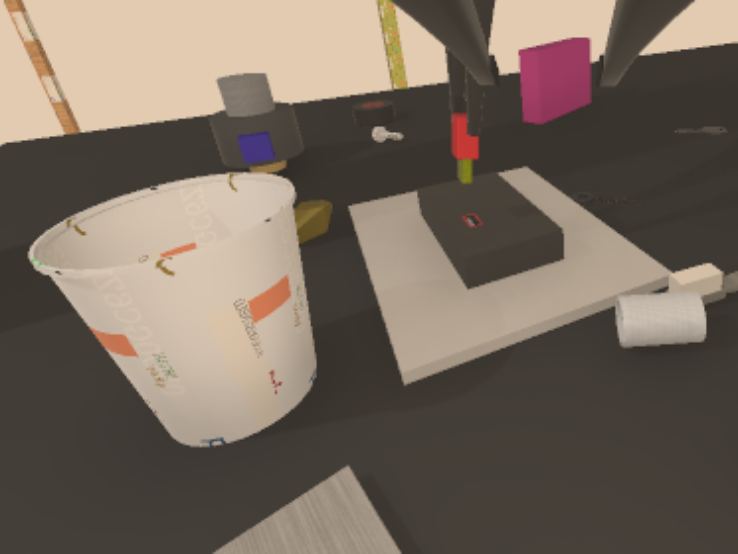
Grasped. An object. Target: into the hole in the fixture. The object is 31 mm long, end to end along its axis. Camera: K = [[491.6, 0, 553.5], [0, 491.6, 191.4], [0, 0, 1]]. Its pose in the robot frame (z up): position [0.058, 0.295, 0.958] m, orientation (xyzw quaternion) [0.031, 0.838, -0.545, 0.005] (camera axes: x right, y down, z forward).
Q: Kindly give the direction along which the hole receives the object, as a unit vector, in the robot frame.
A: [0.00, 0.00, -1.00]

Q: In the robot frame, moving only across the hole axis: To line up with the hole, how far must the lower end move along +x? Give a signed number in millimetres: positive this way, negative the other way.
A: -1

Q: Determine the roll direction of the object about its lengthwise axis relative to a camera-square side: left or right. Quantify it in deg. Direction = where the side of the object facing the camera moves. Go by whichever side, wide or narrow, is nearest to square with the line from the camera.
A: Hard to tell from this view: somewhere between 4 degrees left and 33 degrees right. A closer look or another angle would help.

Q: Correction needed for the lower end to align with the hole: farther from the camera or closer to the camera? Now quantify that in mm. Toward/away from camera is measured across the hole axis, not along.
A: Can't tell exactly from this view: somewhere between 0 mm and 10 mm farther. A closer look or another angle would help.

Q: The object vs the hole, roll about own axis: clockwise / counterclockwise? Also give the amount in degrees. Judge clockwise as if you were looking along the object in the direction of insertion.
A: Hard to tell from this view: somewhere between 21 degrees clockwise and 16 degrees counterclockwise. A closer look or another angle would help.

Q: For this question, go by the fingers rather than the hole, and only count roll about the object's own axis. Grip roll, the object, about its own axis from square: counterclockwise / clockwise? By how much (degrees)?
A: Unclear from this view: somewhere between 15 degrees clockwise and 22 degrees counterclockwise. A closer look or another angle would help.

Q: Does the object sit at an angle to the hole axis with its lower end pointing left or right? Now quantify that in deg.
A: 7 degrees left

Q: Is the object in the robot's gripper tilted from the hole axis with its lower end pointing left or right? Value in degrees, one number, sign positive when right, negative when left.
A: -7

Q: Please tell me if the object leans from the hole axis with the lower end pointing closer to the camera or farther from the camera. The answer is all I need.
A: closer

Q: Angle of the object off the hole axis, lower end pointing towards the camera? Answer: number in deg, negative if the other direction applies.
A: 8

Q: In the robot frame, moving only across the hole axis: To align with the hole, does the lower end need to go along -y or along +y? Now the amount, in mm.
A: 4 mm -y

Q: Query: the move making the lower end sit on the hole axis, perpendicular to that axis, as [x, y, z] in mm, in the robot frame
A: [-0.6, -4.0, 0.0]
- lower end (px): (464, 180)
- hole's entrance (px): (472, 220)
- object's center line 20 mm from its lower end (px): (464, 139)
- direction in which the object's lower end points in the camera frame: [-0.05, 0.97, 0.26]
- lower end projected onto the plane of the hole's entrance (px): (470, 224)
